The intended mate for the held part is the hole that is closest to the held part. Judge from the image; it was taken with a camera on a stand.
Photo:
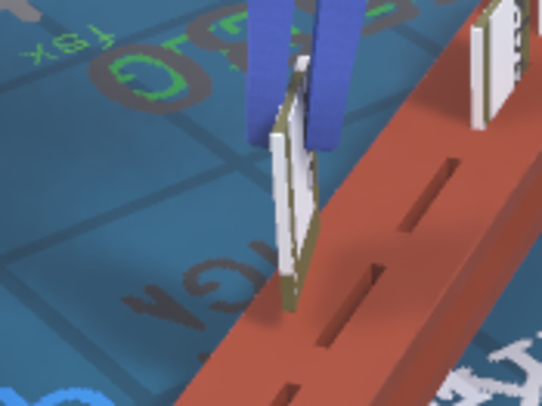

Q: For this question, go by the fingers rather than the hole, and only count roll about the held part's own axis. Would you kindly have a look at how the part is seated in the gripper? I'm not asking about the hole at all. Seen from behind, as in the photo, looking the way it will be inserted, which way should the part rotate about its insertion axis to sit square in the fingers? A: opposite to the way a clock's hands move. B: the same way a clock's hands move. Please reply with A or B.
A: A

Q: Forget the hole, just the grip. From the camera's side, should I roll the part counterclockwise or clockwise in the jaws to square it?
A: counterclockwise

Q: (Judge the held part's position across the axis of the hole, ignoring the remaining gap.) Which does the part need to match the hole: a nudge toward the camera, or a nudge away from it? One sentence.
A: It needs a nudge toward the camera.

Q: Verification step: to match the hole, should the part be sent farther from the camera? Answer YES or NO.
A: NO

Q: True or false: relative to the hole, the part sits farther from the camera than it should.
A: True

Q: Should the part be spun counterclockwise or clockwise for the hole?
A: Clockwise

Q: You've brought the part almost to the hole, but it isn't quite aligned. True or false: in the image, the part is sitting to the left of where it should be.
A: True

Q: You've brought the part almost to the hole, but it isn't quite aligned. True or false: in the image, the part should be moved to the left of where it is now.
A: False

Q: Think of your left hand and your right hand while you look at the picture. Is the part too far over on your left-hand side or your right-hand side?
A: It's too far over on the left-hand side.
